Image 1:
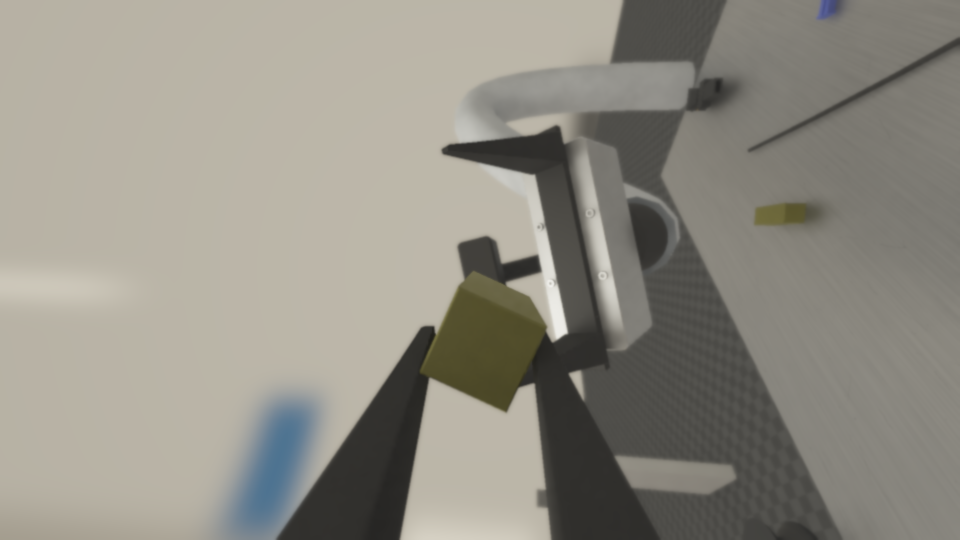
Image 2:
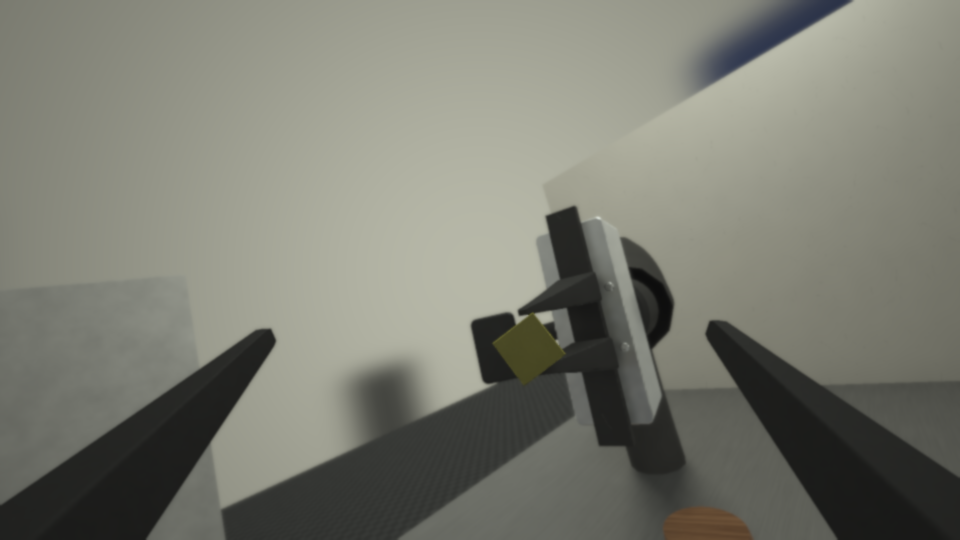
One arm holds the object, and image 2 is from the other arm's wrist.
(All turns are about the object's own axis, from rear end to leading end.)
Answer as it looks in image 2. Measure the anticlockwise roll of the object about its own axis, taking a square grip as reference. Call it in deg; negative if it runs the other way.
+26
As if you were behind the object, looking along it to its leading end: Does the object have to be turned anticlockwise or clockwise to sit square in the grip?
Anticlockwise
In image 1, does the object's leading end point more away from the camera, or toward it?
Away
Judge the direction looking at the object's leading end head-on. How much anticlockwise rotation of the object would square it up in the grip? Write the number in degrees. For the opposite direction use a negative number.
-26
